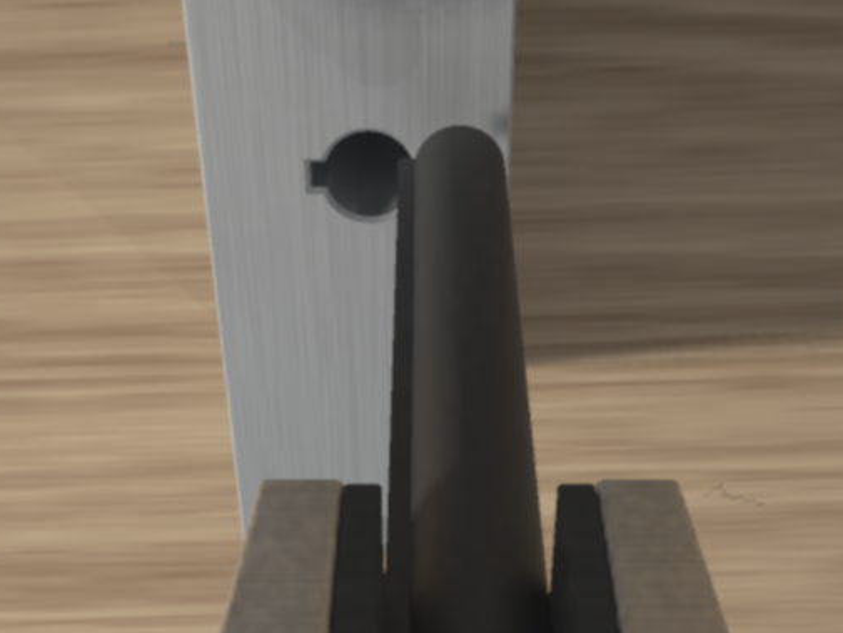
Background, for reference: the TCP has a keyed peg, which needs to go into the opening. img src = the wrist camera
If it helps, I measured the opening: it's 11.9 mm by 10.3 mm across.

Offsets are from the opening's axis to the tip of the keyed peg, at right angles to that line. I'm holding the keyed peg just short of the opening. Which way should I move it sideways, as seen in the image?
Left.
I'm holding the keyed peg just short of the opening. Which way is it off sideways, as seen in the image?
Right.
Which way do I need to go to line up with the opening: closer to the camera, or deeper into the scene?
Deeper into the scene.
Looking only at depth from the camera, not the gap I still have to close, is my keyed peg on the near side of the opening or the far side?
It's on the near side.
